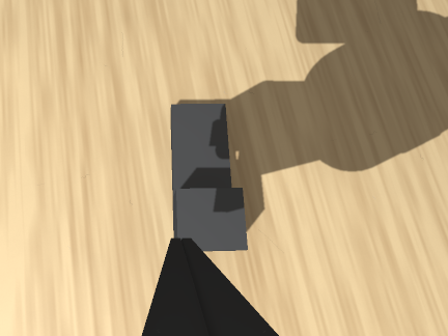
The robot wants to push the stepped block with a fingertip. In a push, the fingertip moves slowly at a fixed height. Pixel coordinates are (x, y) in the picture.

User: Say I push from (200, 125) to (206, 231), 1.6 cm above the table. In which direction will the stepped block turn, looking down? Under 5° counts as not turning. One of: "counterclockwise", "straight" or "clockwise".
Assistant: straight
